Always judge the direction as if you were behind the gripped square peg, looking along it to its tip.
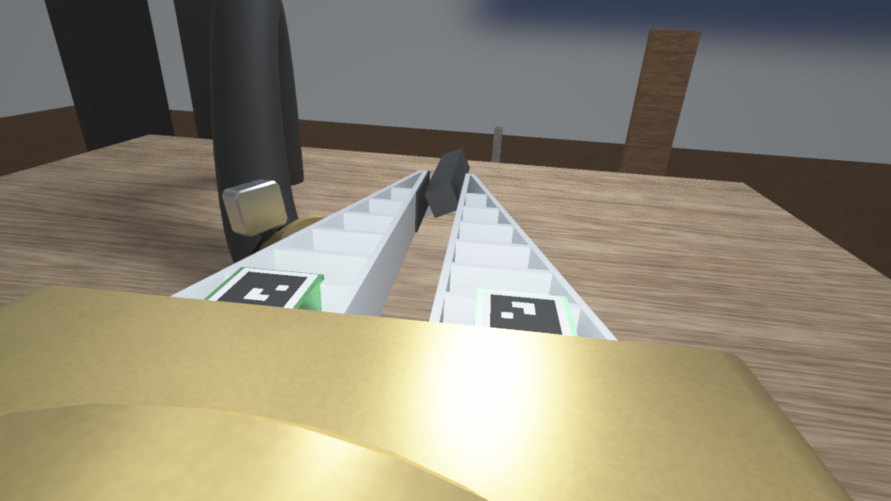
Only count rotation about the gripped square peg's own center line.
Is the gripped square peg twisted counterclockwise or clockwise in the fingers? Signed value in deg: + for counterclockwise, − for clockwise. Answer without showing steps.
25
